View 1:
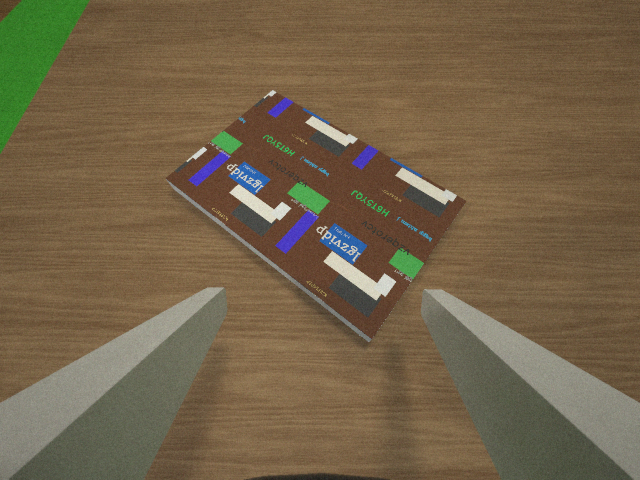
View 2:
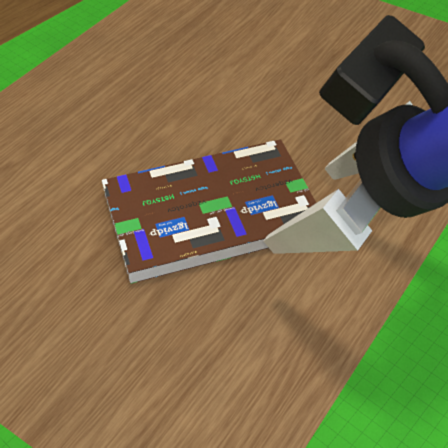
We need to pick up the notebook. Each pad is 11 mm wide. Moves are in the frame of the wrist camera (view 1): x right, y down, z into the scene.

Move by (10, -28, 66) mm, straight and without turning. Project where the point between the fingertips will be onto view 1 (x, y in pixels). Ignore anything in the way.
(338, 233)

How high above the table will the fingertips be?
-4 mm

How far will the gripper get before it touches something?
About 43 mm
